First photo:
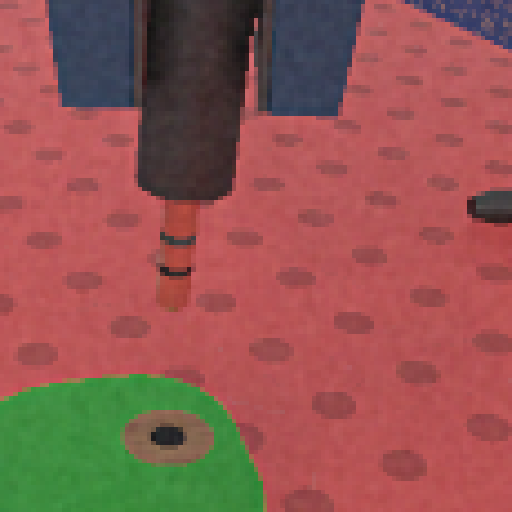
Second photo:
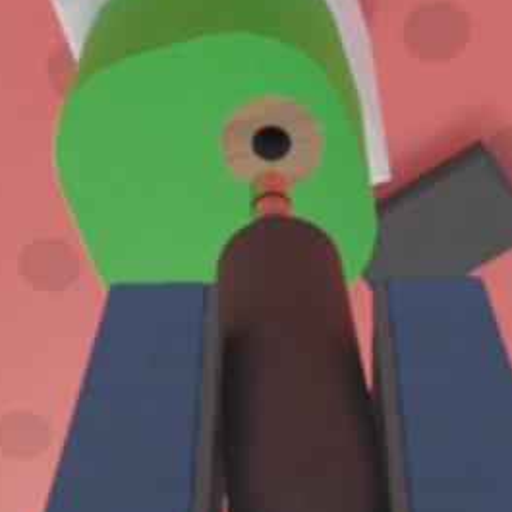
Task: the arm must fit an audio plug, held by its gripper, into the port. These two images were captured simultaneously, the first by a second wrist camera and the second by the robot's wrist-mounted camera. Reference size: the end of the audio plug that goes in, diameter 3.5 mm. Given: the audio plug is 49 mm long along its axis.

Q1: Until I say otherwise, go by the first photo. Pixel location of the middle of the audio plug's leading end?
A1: (171, 304)
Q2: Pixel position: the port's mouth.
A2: (168, 436)
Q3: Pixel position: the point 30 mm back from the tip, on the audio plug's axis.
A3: (200, 21)
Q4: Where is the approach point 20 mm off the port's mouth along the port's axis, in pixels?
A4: (172, 274)
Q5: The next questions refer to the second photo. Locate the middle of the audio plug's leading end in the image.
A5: (268, 186)
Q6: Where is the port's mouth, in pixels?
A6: (271, 143)
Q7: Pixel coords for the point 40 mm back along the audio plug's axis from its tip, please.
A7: (308, 500)
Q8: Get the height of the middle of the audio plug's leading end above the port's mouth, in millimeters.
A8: 14.6 mm
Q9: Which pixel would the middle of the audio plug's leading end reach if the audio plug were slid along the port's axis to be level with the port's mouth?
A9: (269, 113)
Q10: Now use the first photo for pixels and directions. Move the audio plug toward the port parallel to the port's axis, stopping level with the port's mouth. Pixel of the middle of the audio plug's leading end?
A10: (168, 419)
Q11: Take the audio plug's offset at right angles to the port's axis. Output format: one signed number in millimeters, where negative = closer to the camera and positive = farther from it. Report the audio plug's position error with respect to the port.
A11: 3.1
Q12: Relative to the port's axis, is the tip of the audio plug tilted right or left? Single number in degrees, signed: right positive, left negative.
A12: -4
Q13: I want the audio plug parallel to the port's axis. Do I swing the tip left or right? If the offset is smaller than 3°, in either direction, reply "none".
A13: right
